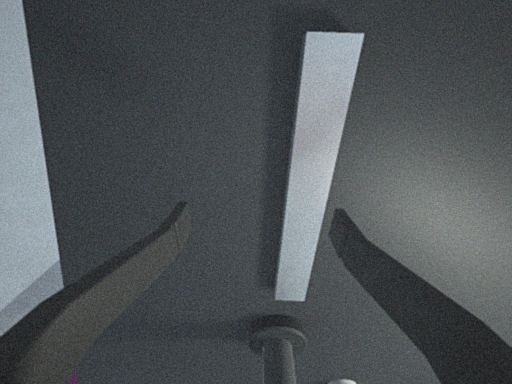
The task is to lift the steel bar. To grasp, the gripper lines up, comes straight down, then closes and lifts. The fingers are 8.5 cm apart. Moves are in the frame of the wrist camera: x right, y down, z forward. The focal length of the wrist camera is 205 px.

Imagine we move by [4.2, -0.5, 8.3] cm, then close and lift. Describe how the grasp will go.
It's held firmly, and lifts cleanly.

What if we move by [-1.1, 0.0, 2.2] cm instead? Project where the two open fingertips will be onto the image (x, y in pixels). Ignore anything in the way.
[184, 212] and [304, 217]

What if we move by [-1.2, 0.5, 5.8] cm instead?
[198, 214] and [294, 218]
